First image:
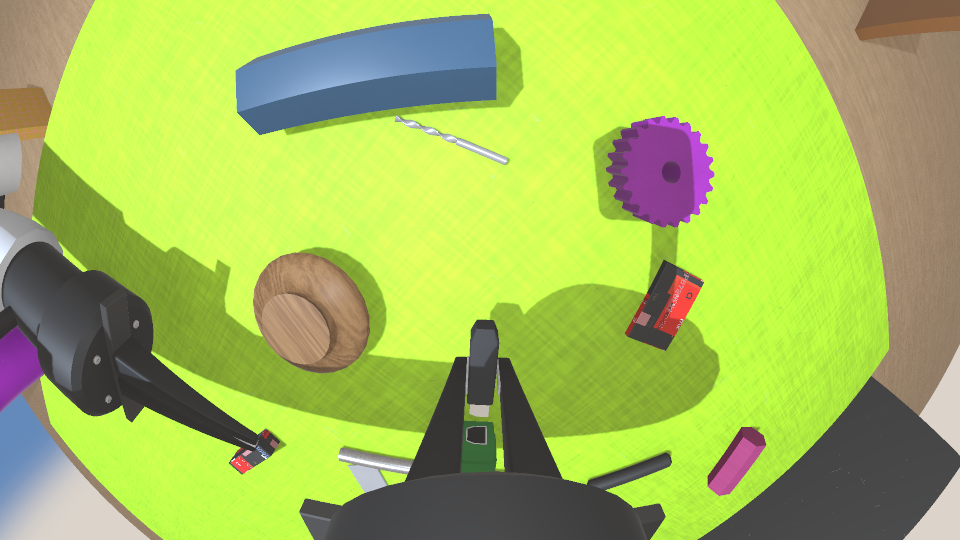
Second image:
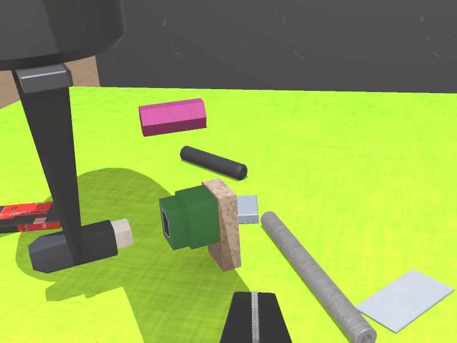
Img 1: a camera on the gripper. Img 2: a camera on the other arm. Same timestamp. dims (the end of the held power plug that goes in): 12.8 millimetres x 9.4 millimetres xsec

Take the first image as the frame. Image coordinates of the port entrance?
(476, 434)

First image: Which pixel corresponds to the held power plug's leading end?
(478, 409)

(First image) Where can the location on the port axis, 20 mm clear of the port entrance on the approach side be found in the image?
(478, 407)

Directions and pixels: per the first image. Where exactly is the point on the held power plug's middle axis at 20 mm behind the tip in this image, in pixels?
(481, 377)

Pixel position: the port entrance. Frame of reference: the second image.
(166, 224)

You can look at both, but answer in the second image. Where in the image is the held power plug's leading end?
(130, 232)

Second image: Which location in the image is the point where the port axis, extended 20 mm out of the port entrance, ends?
(128, 233)

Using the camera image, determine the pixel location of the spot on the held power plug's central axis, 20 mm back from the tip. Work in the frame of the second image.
(91, 242)

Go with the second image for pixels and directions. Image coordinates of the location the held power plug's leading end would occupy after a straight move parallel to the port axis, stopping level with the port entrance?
(166, 223)

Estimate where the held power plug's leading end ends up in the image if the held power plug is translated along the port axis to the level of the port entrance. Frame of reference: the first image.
(476, 435)
